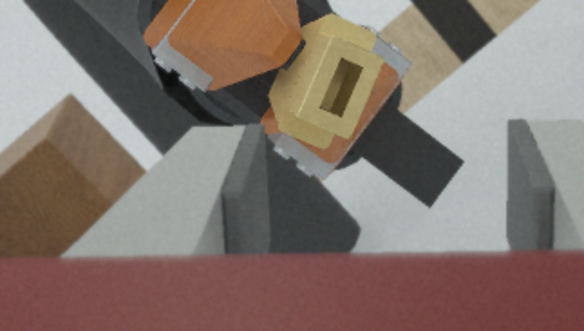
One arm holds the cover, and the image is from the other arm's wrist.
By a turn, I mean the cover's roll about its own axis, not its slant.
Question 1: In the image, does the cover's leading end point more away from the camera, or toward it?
toward
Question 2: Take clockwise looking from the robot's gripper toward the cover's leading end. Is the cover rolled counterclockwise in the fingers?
no
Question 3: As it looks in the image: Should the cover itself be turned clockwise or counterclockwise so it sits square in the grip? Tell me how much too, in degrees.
clockwise, 13°
